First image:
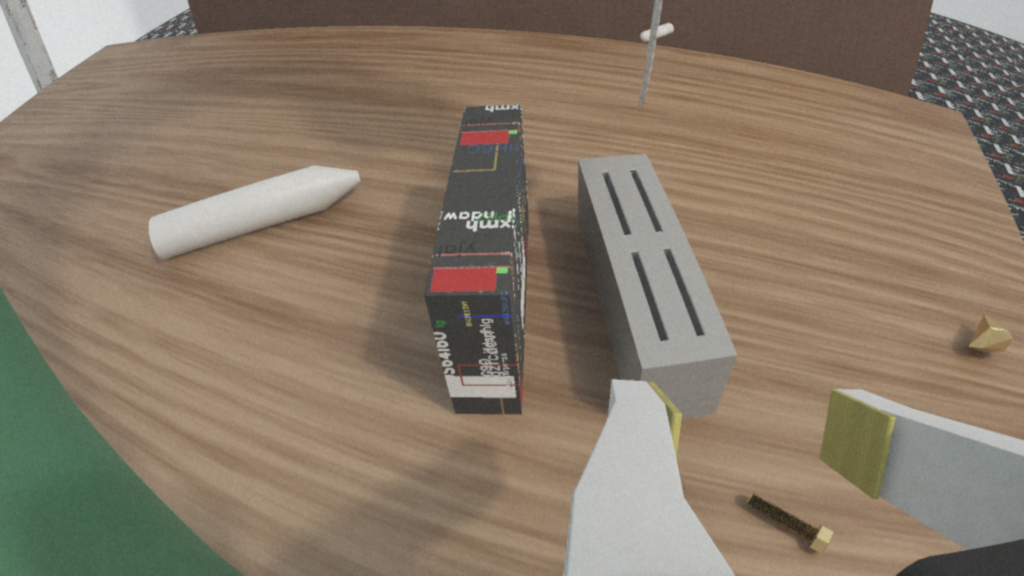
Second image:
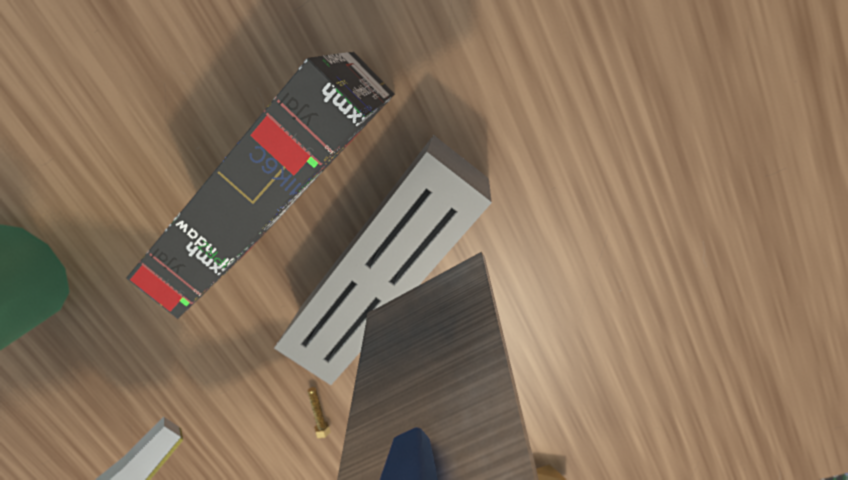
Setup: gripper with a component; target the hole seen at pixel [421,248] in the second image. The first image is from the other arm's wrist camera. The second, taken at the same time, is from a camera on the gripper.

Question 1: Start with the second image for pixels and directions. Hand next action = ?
Swing the component's tail end 5.7° left and 2.1° toward the camera, pivoting on its tip. Twist it 20.8° counterclockwise, as seen from its tail end. Move the component 4 mm left and 10 mm away from the camera. Then guide it straight in.
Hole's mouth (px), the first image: [645, 198]
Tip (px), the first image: [645, 84]
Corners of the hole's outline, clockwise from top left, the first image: [629, 169], [635, 169], [662, 230], [655, 231]
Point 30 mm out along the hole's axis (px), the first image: [650, 145]
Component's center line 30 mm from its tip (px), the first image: [655, 22]
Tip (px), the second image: [424, 285]
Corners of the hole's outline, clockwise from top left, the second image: [451, 207], [457, 211], [394, 285], [388, 281]
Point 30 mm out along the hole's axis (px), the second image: [414, 276]
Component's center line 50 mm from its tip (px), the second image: [424, 378]
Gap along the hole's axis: 56 mm
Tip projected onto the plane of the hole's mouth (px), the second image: [435, 230]
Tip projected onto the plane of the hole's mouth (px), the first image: [638, 184]
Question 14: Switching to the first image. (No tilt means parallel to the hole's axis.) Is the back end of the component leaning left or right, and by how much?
Right, 5.6°
